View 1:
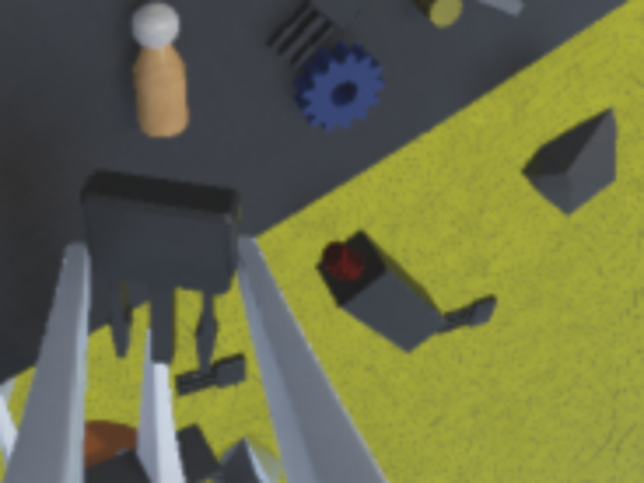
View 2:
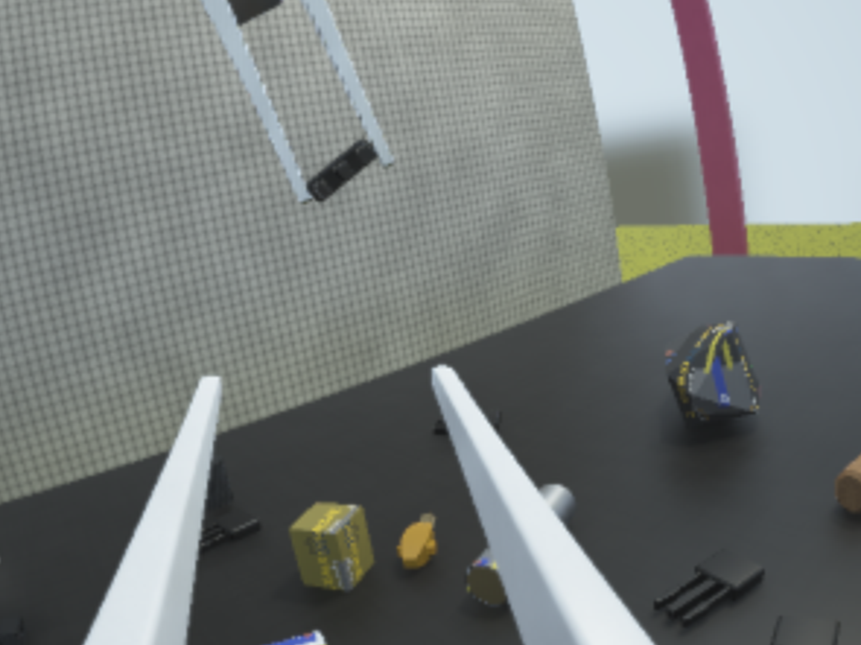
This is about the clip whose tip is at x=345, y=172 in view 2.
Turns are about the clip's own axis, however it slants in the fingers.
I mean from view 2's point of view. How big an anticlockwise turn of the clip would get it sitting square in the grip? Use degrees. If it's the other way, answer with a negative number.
-16

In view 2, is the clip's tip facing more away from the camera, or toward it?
toward

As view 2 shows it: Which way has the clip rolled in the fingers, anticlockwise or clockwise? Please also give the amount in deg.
anticlockwise, 16°
